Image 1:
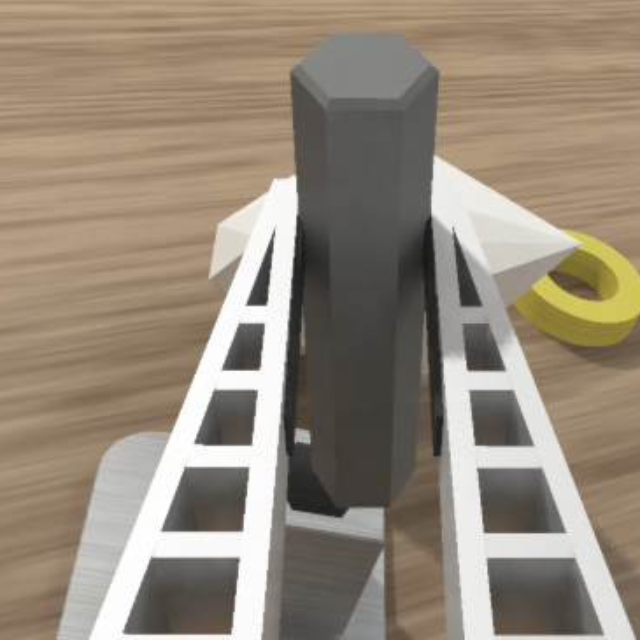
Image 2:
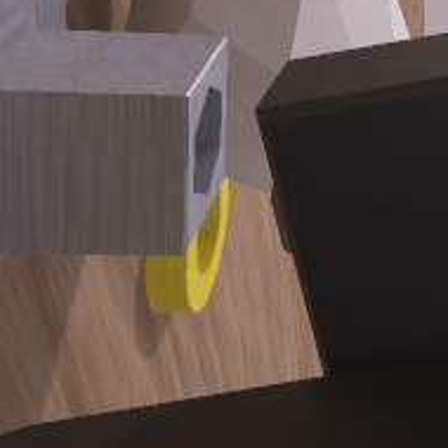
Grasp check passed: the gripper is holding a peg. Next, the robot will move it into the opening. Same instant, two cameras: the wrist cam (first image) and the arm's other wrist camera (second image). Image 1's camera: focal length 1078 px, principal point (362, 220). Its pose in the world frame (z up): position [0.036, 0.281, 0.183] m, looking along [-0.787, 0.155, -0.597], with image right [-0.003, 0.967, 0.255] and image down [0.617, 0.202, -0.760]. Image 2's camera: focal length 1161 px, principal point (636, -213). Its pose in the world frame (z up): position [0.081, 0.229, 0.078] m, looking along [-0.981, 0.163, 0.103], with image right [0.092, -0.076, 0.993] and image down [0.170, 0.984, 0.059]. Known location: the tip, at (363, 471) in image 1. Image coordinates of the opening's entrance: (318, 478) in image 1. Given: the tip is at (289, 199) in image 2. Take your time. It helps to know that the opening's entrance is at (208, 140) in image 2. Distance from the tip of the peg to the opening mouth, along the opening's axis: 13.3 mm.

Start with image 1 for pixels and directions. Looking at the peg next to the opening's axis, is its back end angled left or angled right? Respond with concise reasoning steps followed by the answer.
Tip at (363, 471)
50 mm back along its center line: (364, 249)
If it were straight, that would be at (460, 237)
The difference has a component of 84.2 px left
At about 7.68 px/mm, that's 84.2 / 7.68 = 11.0 mm
Its back end leans asin(11.0 / 50) = 13° that way, so its tip points right
So: left

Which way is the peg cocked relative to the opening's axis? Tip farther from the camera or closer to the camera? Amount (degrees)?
9° farther

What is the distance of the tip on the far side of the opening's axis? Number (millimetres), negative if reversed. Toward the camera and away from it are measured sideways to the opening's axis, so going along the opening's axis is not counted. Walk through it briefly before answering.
Image 1: tip at (363, 471), opening at (318, 478)
Image 2: tip at (289, 199), opening at (208, 140)
Let g be the gap along the axis, d the offset away from image 1's camera, and s the offset to the right in image 1
s ≈ 6.5 mm
In image 1 it looks 3.6 mm out along the axis: 0.64 g + 0.77 d - 0.02 s = 3.6
In image 2 it looks 11.9 mm out along the axis: 0.98 g + 0.22 d + 0.04 s = 11.9
Solving: g = 13.3 mm, d = -6.2 mm
So: -6.2
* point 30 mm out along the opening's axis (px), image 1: (362, 360)
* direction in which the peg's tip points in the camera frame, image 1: [0.00, 0.73, 0.68]
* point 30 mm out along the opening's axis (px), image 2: (416, 146)
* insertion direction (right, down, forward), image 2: [-0.99, -0.06, -0.10]
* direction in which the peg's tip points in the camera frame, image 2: [-0.98, 0.18, 0.03]
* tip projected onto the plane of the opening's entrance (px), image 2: (192, 197)
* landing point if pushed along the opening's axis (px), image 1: (343, 521)

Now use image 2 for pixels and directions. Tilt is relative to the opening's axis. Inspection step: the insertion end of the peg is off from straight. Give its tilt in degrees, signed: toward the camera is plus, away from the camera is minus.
-11°

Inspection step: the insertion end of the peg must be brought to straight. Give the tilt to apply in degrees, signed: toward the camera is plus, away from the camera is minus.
11°
